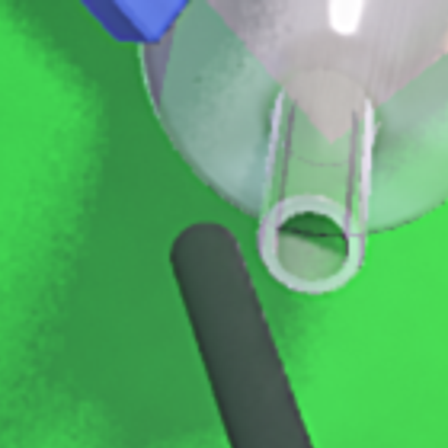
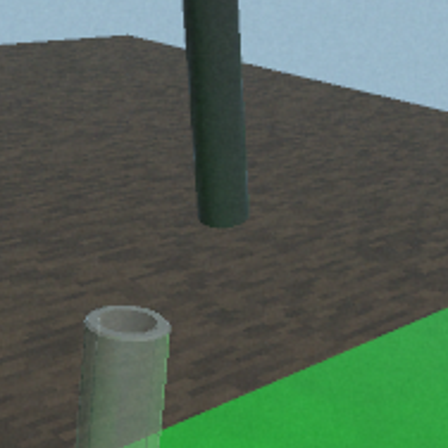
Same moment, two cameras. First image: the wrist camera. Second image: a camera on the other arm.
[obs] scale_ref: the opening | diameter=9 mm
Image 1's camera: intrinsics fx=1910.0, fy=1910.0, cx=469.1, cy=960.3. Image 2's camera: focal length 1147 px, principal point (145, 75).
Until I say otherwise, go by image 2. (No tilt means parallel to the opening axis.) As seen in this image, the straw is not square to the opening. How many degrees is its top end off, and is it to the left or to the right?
8.5 degrees, to the left

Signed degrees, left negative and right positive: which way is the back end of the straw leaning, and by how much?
-8.5°

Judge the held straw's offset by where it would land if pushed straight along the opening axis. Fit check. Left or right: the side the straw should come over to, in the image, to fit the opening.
Left

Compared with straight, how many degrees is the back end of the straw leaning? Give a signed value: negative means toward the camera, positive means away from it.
-13.0°

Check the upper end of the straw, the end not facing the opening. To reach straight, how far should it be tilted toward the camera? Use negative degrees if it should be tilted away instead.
-13.0°

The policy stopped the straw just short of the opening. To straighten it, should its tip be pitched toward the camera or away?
Its tip should be pitched toward the camera.

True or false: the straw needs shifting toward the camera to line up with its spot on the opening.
True

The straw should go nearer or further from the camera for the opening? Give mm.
Nearer, 4.0 mm.

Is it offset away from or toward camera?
Away
